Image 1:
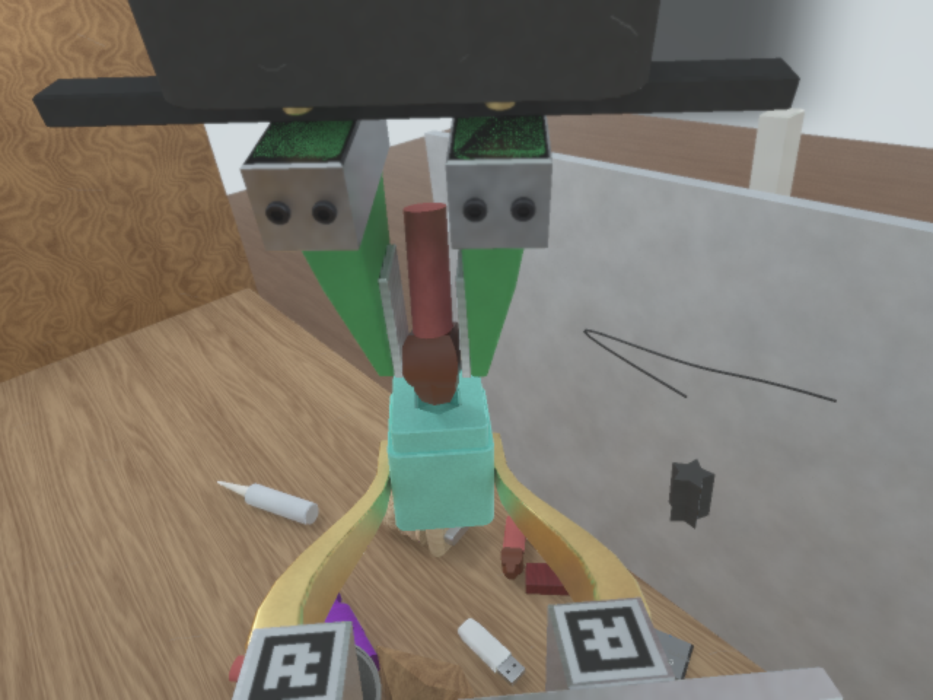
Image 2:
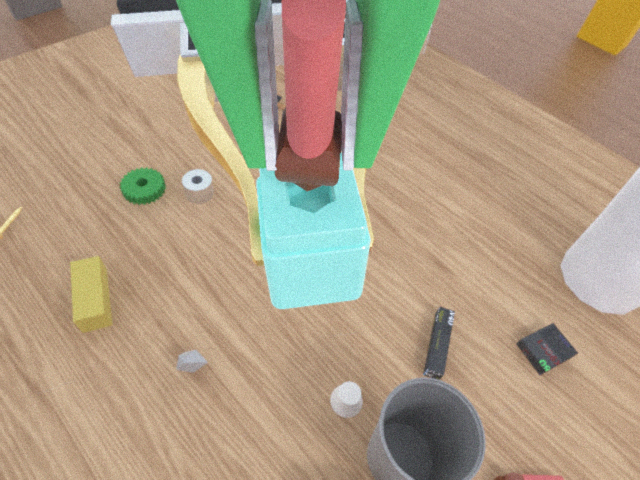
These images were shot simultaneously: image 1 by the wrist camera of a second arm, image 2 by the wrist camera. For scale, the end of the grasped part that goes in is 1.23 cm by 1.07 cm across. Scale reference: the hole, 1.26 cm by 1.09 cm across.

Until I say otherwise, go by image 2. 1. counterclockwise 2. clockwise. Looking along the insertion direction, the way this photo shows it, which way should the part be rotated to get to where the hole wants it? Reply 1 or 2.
1
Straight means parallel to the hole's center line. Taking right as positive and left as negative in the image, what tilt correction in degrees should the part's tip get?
2°
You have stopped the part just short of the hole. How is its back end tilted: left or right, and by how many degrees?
Right, 2°
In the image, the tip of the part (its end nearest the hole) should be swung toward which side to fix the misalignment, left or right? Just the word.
right
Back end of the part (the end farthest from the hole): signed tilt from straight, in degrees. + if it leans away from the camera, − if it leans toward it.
-11°
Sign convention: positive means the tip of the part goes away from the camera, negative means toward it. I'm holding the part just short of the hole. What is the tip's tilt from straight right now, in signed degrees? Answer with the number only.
11
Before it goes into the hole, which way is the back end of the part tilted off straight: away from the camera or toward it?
The back end is tilted 11° toward the camera.
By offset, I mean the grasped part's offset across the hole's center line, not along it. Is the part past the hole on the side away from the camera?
Yes
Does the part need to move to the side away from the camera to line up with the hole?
No
